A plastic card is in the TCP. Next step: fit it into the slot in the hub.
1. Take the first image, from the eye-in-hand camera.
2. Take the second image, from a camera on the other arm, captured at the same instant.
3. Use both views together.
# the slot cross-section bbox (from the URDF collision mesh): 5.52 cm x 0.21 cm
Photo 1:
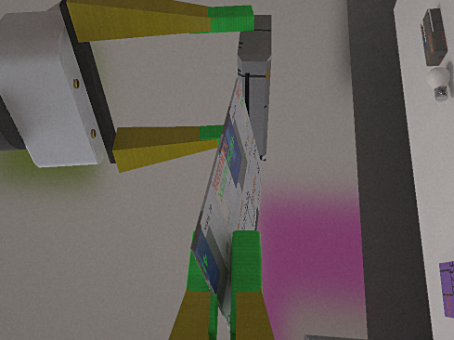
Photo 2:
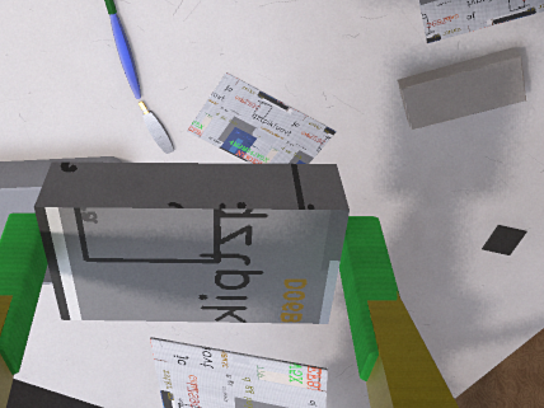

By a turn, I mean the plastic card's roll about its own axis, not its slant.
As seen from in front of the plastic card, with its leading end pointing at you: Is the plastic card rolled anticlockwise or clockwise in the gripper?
Clockwise
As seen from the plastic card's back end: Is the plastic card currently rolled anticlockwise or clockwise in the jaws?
Anticlockwise
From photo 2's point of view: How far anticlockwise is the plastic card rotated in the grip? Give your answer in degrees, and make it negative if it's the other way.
-13
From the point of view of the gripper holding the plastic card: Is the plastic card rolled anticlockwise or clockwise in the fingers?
Anticlockwise
